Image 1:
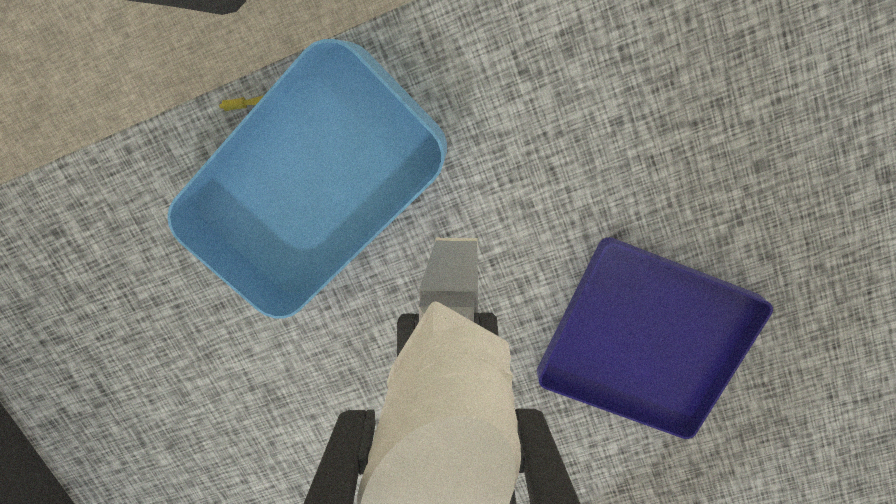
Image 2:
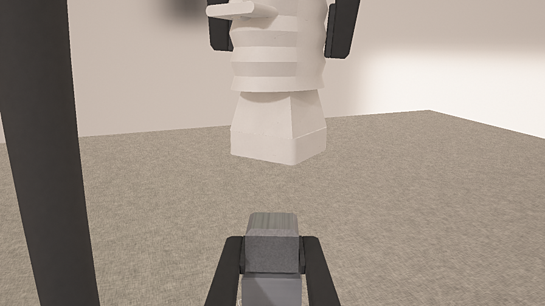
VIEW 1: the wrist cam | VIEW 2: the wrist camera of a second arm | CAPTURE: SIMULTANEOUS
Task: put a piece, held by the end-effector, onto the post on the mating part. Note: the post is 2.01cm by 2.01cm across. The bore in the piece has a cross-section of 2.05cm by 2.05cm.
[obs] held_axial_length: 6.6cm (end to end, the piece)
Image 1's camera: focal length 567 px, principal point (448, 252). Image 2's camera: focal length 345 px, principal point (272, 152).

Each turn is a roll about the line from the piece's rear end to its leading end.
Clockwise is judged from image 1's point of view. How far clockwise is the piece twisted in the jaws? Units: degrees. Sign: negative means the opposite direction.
+30.7

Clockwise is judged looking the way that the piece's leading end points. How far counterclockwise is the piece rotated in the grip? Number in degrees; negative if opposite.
-30.7

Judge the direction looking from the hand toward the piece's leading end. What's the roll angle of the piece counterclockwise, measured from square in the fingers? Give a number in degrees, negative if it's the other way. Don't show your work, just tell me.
-30.7
